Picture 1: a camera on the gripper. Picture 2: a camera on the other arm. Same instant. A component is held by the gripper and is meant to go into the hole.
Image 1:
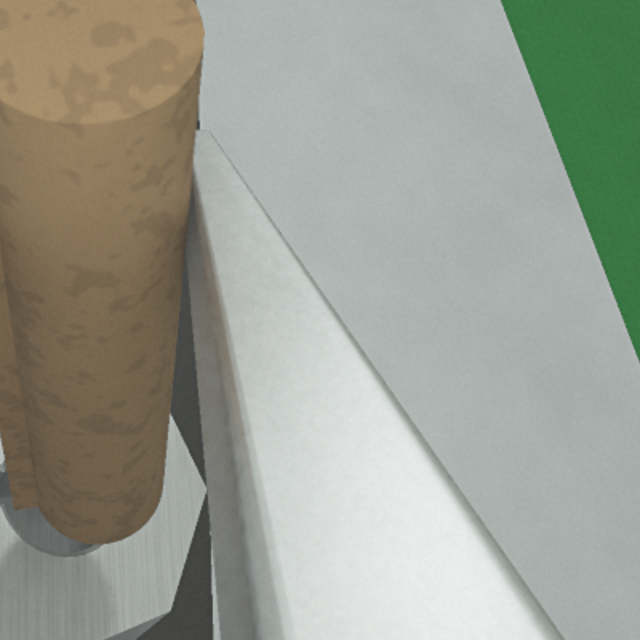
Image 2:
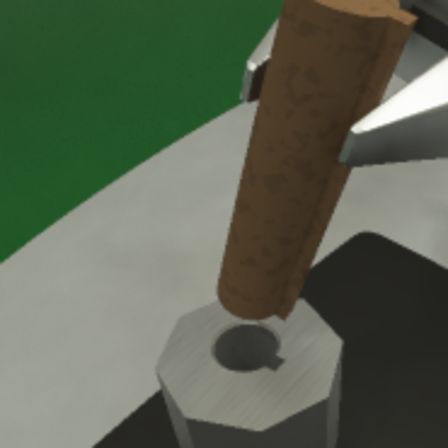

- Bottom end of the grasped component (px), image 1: (98, 478)
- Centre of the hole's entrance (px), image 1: (62, 490)
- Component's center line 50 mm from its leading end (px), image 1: (93, 327)
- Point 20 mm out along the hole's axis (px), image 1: (96, 445)
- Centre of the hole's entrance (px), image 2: (245, 345)
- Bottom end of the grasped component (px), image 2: (250, 292)
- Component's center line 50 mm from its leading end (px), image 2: (284, 178)
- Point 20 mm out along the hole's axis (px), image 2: (239, 301)
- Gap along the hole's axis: 19.6 mm
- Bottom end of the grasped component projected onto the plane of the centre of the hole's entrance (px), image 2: (255, 335)
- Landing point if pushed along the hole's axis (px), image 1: (64, 520)

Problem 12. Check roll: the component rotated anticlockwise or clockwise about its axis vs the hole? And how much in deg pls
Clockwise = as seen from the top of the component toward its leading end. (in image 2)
Anticlockwise, 7.7 degrees

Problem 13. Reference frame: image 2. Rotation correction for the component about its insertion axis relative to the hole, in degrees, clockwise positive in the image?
+7.7

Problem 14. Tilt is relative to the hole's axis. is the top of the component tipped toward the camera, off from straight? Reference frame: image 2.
yes

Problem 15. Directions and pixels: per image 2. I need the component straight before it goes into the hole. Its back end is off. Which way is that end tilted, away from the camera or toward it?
Toward the camera.

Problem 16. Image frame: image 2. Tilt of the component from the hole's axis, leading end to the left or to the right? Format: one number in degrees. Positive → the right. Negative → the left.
-13.1

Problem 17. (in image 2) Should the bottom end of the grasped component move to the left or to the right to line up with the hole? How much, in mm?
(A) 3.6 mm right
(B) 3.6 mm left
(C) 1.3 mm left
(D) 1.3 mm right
B

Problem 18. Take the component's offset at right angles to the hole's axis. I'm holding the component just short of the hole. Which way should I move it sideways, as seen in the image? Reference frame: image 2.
Left.

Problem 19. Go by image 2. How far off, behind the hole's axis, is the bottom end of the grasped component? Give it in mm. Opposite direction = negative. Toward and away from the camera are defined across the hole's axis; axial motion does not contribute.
4.1

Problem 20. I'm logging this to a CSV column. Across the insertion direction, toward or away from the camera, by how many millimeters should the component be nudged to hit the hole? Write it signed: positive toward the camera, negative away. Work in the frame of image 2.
4.1
